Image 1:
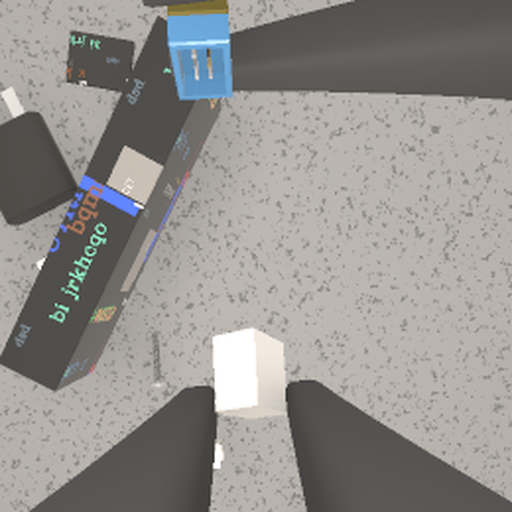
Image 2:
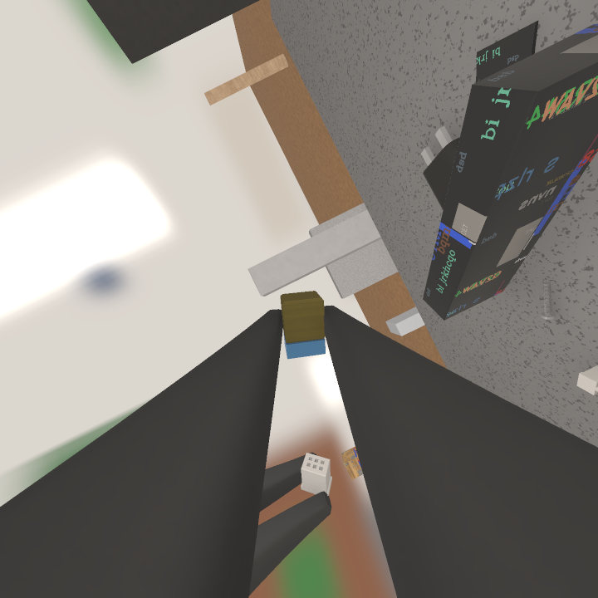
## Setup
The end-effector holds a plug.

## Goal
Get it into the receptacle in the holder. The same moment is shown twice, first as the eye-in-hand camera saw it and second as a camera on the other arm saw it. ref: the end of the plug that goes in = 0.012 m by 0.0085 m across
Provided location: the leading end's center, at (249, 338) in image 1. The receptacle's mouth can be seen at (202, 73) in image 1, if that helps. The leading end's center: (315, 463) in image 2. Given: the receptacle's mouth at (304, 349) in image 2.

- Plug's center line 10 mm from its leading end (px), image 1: (251, 390)
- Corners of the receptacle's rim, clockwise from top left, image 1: (176, 49), (222, 47), (226, 94), (184, 96)
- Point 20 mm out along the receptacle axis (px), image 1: (206, 157)
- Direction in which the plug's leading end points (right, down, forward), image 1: [-0.06, -0.97, 0.22]
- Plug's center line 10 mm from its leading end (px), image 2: (316, 478)
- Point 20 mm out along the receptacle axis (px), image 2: (306, 388)
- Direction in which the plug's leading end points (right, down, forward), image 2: [-0.06, -0.95, -0.30]
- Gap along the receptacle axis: 58 mm
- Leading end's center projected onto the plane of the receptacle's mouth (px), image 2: (309, 357)
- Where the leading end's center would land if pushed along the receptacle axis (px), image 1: (234, 75)
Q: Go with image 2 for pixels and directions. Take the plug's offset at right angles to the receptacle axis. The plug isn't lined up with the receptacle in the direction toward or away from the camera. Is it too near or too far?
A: Too near
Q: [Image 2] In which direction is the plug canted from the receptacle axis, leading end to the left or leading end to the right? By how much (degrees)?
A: 0 deg
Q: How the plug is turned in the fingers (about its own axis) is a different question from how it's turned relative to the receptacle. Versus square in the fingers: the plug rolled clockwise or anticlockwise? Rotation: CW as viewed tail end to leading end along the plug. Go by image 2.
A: Anticlockwise
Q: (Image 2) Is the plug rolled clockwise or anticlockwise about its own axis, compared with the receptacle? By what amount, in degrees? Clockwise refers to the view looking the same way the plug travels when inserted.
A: 28 deg anticlockwise
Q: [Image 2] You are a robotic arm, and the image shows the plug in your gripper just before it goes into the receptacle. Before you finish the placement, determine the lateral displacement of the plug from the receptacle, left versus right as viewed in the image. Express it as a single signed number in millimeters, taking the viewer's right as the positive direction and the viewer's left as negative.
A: +2 mm
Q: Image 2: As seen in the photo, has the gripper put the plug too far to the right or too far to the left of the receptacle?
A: It has put it too far to the right.
